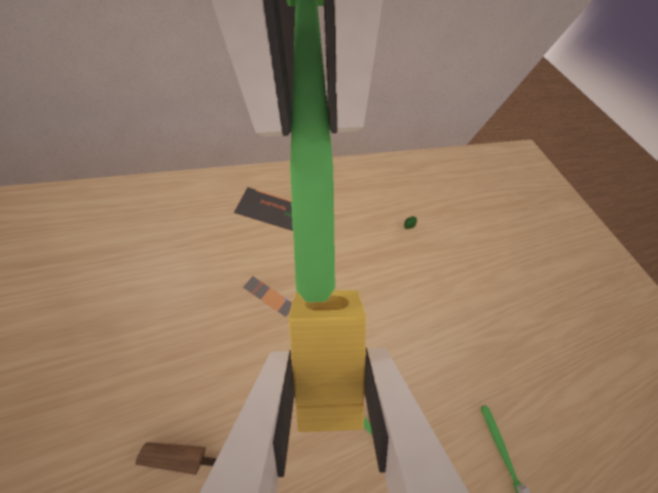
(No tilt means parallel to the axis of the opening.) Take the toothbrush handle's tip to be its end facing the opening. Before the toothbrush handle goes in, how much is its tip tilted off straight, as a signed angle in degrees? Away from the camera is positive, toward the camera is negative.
-6°
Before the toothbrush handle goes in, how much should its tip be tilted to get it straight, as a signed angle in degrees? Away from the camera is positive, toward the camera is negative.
+6°
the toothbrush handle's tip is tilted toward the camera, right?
yes
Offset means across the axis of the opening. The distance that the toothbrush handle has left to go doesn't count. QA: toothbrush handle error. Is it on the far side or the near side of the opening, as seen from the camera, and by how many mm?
Near side, 4 mm
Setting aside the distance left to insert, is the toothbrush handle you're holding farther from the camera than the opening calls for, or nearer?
Nearer
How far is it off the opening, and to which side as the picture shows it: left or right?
4 mm to the left
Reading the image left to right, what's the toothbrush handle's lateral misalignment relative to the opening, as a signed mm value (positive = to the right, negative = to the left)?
-4 mm
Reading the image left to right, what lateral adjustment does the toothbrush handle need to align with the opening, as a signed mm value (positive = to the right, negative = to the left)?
+4 mm
